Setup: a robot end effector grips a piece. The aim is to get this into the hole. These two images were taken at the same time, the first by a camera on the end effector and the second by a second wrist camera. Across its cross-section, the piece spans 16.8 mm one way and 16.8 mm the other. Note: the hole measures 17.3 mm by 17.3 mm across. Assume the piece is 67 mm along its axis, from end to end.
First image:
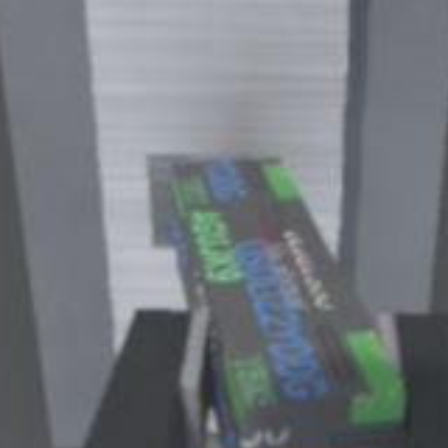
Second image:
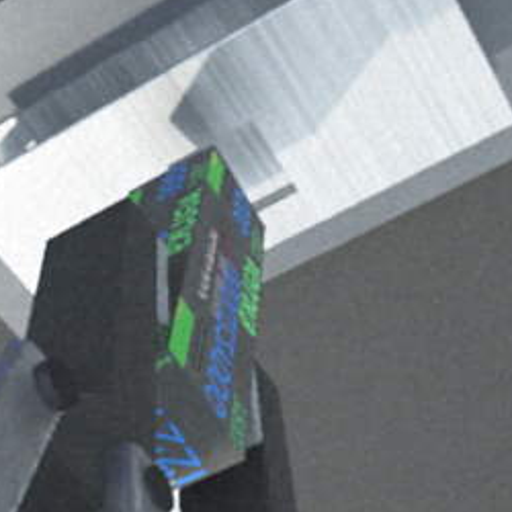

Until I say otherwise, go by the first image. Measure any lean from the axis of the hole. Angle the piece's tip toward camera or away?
toward
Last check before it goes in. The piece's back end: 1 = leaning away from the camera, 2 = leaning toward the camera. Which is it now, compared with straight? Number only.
2
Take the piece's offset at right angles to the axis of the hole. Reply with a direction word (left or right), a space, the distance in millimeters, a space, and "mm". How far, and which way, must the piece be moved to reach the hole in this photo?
left 5 mm
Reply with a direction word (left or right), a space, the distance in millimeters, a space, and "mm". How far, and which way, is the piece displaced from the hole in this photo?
right 5 mm
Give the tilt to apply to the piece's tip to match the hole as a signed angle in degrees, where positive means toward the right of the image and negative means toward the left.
+12°
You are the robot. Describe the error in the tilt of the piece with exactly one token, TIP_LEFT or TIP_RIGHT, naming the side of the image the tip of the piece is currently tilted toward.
TIP_LEFT
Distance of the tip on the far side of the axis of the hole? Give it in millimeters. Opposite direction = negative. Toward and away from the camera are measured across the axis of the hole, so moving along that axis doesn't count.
-5
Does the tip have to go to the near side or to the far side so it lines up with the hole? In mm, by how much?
5 mm to the far side
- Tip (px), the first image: [227, 211]
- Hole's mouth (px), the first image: [200, 203]
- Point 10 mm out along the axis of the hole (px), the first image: [194, 228]
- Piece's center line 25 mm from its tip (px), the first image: [254, 284]
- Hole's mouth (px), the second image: [233, 178]
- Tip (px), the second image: [197, 208]
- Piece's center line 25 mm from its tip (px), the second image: [182, 273]
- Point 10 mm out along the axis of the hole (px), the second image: [236, 209]
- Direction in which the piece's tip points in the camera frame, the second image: [0.10, -0.41, 0.90]
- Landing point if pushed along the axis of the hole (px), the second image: [195, 167]
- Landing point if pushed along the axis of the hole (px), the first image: [232, 179]
